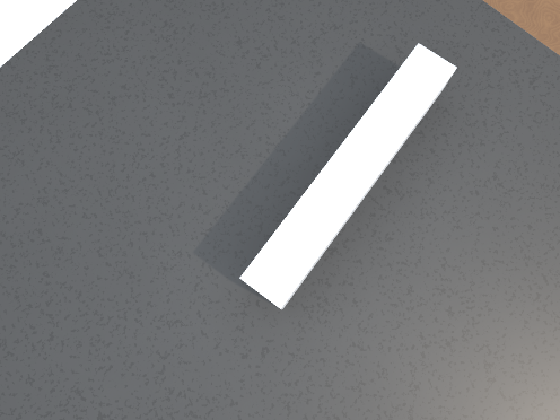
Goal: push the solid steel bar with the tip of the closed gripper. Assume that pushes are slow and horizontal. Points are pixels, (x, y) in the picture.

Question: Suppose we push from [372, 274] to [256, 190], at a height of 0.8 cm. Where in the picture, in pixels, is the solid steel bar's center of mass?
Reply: [350, 175]

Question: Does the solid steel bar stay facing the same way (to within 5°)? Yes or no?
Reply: No
